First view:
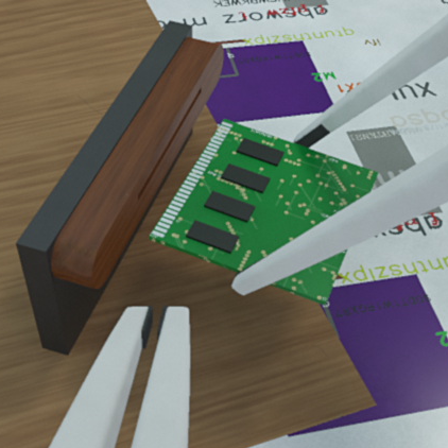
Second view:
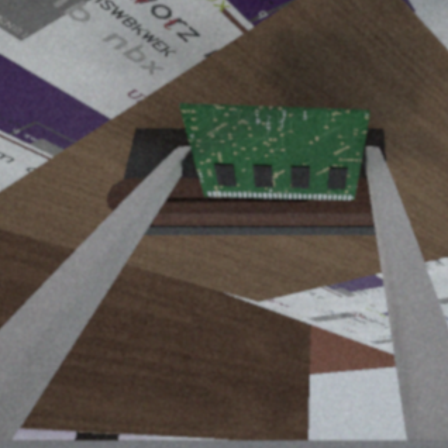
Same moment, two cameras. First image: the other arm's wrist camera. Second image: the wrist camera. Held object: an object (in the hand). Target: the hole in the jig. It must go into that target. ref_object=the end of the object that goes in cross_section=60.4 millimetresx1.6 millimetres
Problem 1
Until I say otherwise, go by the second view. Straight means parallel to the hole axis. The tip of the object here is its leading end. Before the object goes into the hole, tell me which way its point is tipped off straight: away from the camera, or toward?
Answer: Toward

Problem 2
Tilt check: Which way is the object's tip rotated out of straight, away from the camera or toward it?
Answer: The tip is rotated 3° toward the camera.

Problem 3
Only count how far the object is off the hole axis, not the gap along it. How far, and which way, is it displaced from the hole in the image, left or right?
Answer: 17.2 mm right

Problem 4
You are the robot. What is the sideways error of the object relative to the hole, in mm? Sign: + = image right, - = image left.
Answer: +17.2 mm

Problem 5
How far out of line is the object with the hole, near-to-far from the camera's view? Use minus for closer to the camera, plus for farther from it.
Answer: -11.2 mm

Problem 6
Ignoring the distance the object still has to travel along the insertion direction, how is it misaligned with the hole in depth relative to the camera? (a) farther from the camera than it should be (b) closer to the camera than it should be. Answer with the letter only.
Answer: b

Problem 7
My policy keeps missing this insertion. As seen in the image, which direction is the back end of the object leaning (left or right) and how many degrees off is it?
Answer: Right, 5 degrees
